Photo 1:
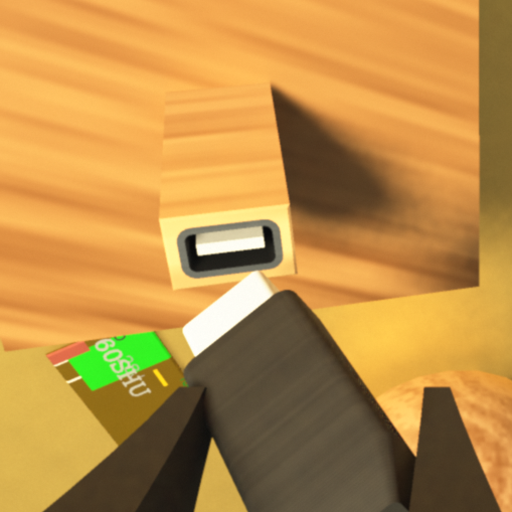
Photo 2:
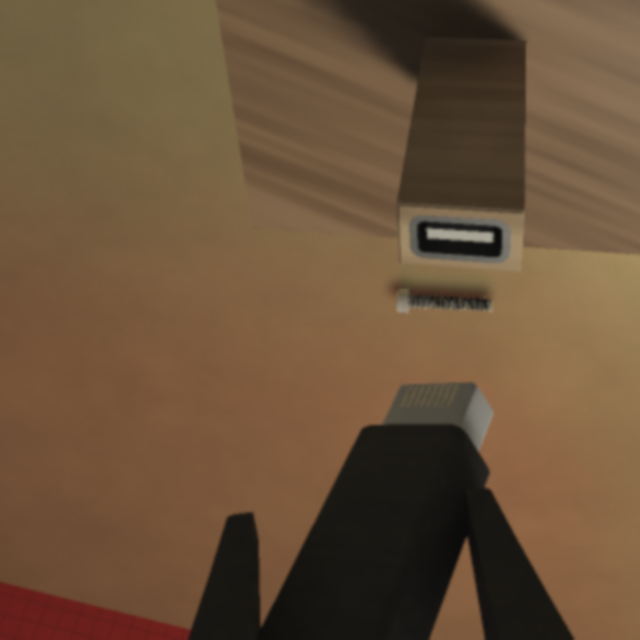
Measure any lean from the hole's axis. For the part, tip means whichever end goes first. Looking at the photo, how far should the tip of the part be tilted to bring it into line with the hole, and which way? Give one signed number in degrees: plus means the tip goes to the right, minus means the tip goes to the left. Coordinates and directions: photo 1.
15°
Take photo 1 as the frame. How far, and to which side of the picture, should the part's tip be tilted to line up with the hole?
15° to the right
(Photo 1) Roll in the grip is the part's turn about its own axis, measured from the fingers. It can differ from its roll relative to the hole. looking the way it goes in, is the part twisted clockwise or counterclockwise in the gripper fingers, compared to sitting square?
counterclockwise
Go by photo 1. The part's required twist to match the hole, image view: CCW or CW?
CW
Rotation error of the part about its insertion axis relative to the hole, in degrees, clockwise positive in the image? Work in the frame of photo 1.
-28
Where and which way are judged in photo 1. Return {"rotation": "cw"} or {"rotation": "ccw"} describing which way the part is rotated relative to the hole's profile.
{"rotation": "ccw"}
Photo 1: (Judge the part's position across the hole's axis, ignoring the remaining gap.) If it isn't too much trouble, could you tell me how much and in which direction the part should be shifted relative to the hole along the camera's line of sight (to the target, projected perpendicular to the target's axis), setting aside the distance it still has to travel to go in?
5.3 mm away from the camera
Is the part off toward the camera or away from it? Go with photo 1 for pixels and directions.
toward
